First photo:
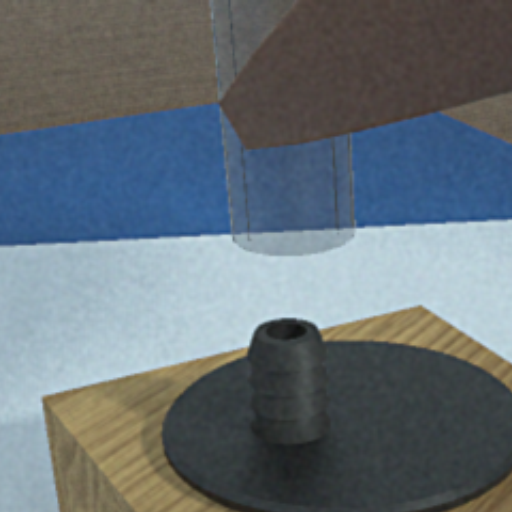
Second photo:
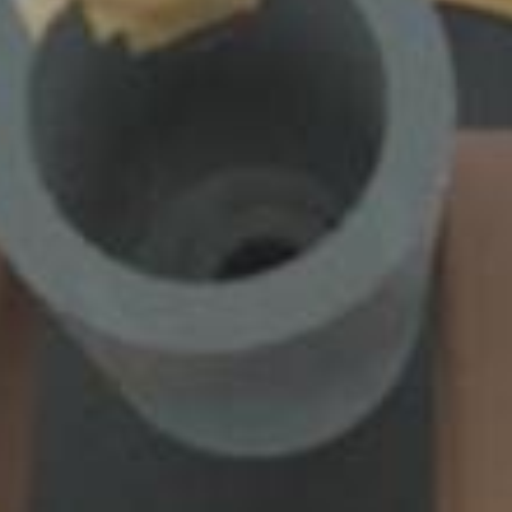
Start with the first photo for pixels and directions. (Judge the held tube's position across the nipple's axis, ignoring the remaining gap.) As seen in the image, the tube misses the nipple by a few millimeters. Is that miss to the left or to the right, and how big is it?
To the right, 2 mm
